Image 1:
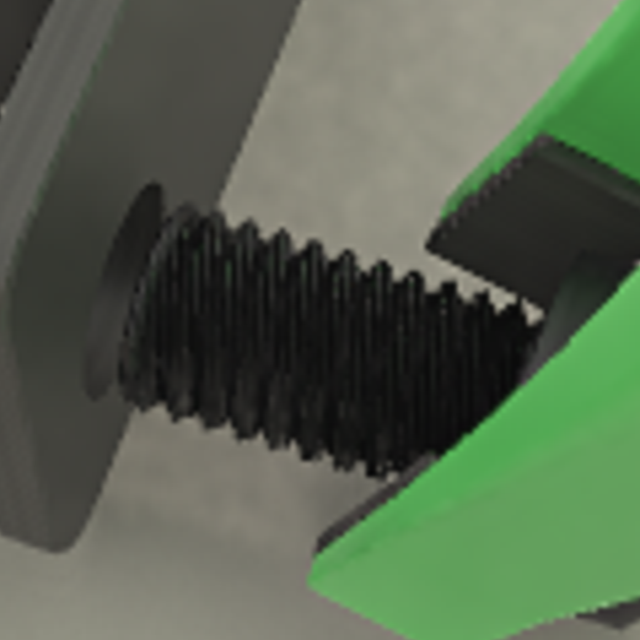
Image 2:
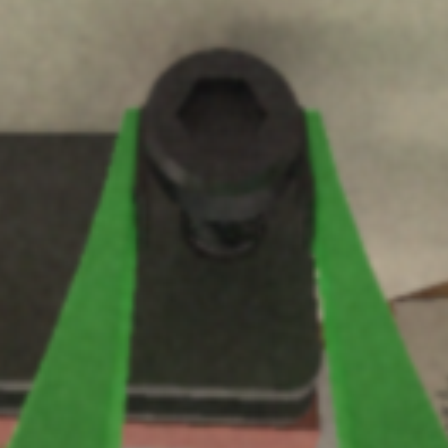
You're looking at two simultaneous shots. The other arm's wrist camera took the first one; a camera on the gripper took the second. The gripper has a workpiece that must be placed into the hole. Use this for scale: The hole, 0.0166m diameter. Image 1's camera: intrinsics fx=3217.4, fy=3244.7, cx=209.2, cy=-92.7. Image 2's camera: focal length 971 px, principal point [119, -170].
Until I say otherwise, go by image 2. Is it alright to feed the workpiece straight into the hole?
Yes. It's lined up and straight, so guide it straight in.

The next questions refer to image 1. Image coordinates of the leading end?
[155, 302]

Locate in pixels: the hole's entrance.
[125, 290]

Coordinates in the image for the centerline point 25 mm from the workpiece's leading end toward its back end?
[479, 401]

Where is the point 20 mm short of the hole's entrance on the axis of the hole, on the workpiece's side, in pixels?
[382, 368]

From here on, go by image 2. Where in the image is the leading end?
[223, 212]

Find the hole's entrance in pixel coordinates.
[222, 218]

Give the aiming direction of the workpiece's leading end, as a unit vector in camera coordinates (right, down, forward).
[0.09, 0.67, 0.74]

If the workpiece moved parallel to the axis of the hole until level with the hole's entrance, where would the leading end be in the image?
[223, 217]

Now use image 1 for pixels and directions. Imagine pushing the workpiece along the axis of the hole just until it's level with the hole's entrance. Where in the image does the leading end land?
[124, 293]
